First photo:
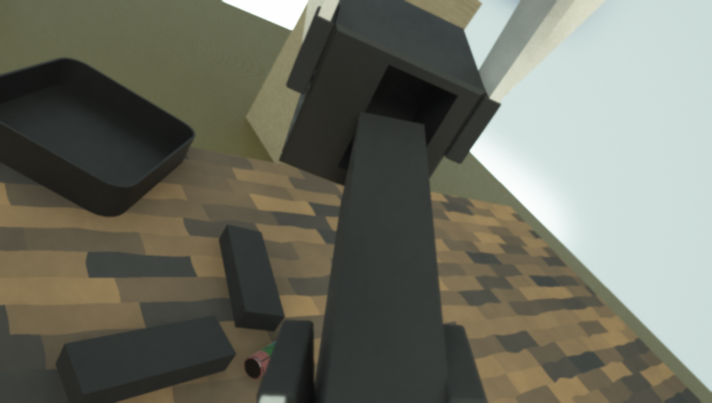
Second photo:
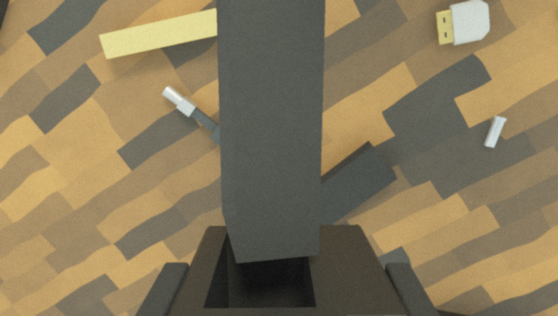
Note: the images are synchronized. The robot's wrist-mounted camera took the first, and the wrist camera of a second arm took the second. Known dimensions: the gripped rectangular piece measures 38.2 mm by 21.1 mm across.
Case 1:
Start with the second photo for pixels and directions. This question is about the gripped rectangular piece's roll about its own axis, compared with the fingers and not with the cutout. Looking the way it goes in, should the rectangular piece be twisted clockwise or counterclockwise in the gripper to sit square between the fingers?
It should be twisted counterclockwise in the gripper.
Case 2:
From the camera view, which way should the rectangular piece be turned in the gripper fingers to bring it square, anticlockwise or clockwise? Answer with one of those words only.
anticlockwise
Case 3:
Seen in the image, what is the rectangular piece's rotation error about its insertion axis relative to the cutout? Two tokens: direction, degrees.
anticlockwise 12.9
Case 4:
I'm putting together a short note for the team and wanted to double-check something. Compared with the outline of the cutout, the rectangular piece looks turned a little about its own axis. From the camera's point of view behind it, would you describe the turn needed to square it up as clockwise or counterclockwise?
Clockwise
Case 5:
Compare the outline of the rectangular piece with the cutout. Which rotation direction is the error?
Counterclockwise
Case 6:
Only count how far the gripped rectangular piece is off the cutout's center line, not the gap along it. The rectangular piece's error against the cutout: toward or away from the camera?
Away
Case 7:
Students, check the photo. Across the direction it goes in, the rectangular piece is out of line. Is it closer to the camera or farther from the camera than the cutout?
Farther
